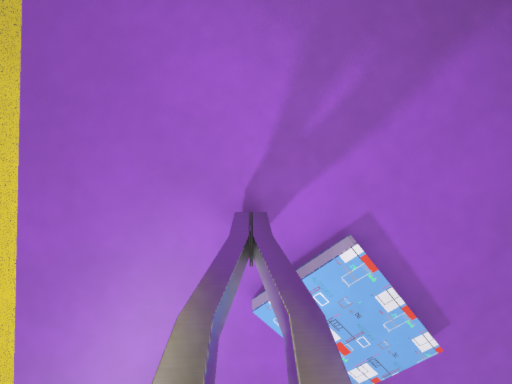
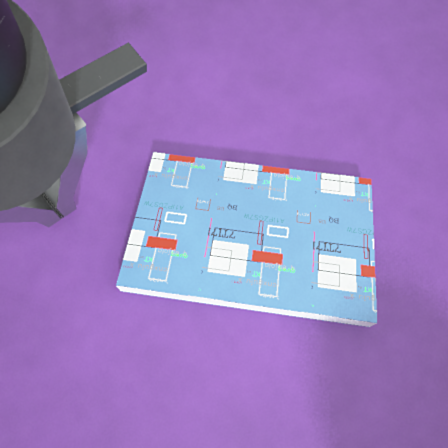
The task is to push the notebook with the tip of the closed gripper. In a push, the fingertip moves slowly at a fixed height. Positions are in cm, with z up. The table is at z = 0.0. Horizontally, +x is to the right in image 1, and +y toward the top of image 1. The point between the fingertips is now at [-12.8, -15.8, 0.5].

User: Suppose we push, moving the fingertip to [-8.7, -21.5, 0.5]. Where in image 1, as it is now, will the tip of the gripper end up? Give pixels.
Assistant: [309, 294]

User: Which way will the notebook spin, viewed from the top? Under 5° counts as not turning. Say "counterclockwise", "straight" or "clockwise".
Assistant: straight

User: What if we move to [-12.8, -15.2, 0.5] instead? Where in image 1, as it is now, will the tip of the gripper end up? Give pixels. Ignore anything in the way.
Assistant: [250, 215]
